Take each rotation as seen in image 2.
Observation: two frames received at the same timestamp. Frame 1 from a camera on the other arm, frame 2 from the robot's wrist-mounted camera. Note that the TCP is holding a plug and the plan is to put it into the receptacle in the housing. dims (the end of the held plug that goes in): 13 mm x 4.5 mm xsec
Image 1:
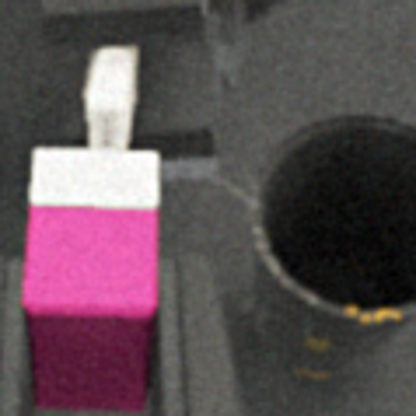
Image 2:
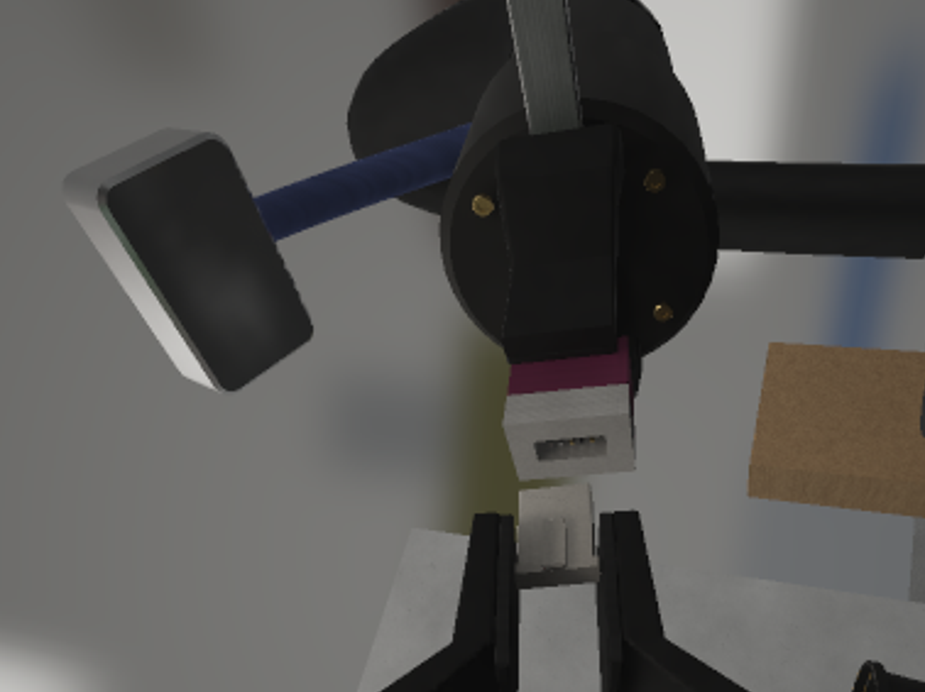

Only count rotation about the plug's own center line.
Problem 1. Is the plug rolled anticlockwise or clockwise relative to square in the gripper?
Anticlockwise
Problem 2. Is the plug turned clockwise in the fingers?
No
